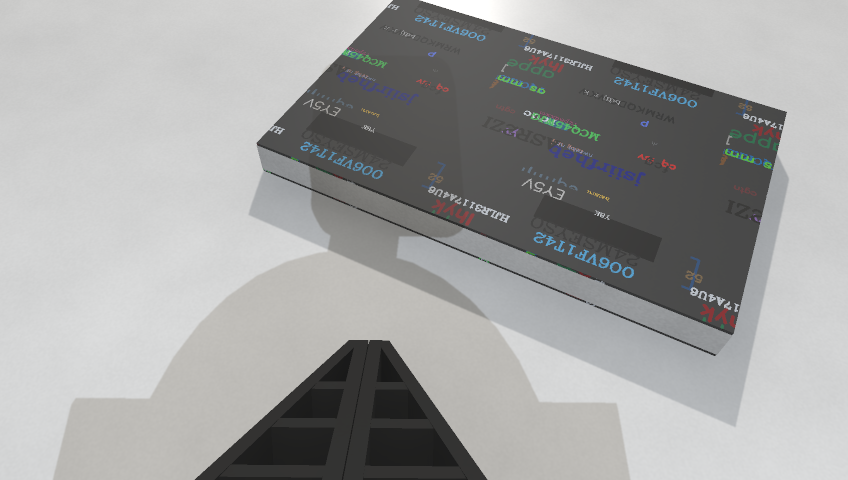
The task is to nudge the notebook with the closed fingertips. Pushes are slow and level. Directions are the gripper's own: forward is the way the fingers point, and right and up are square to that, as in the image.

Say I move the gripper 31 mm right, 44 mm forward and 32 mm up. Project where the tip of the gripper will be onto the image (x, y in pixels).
(494, 185)

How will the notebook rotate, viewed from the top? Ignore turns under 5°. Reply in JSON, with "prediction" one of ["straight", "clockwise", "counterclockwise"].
{"prediction": "straight"}

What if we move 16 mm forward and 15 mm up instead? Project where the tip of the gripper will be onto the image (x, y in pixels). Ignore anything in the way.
(373, 277)
